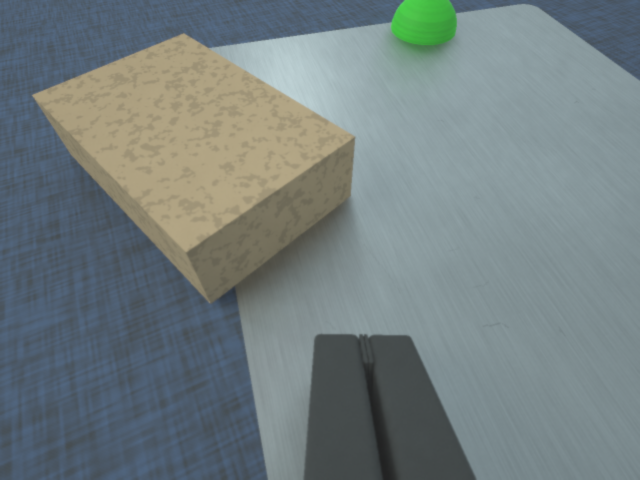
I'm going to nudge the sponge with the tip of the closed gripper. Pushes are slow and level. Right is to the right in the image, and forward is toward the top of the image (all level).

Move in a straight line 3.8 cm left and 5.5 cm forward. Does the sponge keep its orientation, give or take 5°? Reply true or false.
true

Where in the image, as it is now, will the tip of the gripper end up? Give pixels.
(247, 220)

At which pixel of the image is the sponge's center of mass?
(195, 146)

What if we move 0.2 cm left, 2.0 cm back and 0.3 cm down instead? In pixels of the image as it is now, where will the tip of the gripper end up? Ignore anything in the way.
(357, 458)

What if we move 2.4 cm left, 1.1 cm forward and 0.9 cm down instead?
(280, 347)

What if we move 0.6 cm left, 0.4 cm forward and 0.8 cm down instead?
(338, 370)
